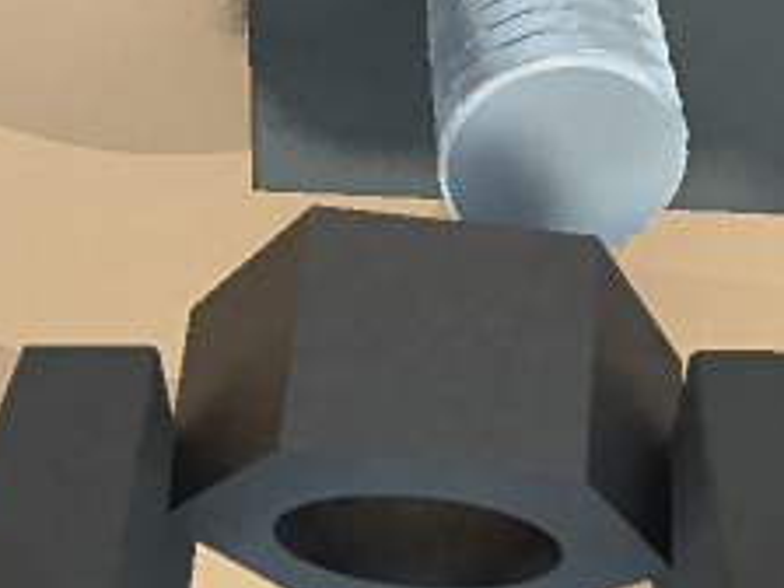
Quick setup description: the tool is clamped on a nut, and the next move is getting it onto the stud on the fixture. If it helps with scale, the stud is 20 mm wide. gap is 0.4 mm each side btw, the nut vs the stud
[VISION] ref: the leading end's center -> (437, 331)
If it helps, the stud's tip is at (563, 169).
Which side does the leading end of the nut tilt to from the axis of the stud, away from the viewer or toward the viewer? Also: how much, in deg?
toward, 19 degrees
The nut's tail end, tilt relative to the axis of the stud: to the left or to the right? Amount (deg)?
left, 9 degrees
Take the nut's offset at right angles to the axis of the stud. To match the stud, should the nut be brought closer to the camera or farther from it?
Closer
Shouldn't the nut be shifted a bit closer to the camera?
Yes
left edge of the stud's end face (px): (446, 183)
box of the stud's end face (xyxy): [446, 66, 680, 260]
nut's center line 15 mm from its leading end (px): (419, 520)
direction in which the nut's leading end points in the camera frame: [0.09, -0.95, 0.31]
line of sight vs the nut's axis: 63 degrees
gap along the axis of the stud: 12 mm
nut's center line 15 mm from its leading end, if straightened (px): (444, 483)
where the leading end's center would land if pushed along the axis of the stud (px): (432, 224)
